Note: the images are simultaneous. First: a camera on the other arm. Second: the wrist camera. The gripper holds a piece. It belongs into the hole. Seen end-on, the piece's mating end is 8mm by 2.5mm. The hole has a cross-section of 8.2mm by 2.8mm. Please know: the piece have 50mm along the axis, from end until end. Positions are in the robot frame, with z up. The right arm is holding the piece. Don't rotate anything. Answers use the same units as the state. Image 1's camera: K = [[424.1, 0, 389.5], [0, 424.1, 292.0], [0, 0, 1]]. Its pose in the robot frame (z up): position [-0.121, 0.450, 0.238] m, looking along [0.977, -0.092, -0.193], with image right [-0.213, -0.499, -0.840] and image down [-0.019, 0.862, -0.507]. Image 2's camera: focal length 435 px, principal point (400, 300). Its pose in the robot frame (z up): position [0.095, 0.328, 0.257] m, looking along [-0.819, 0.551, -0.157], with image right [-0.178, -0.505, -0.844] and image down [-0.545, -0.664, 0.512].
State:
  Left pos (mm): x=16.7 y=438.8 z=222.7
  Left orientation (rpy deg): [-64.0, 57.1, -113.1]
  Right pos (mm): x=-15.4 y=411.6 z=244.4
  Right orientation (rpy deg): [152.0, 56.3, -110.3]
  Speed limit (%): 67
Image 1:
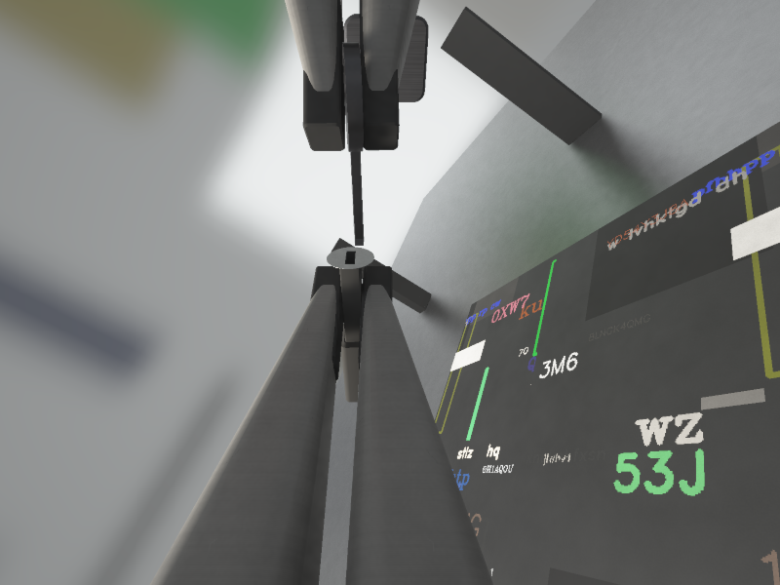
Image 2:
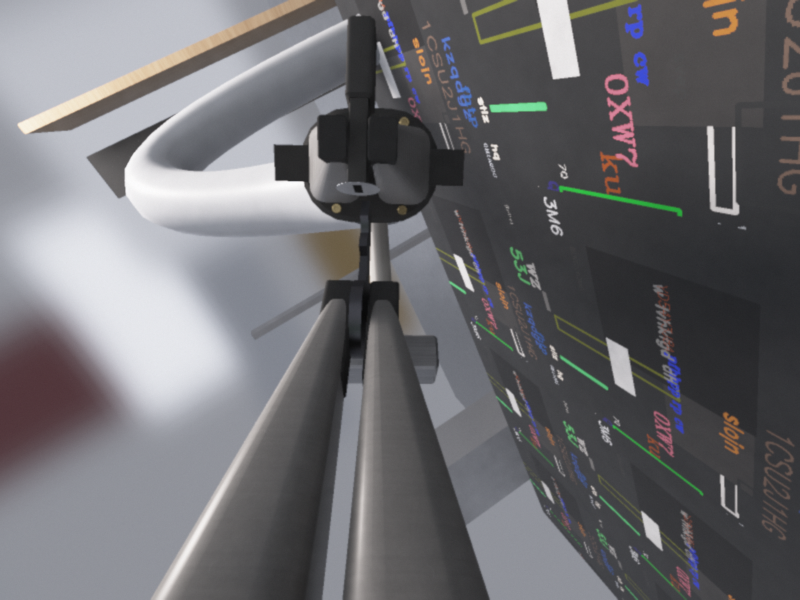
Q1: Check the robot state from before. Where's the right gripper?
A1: x=-15.4 y=411.6 z=244.4
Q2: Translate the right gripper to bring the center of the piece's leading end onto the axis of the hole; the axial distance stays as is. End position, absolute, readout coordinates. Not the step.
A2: x=-14.8 y=413.0 z=246.7
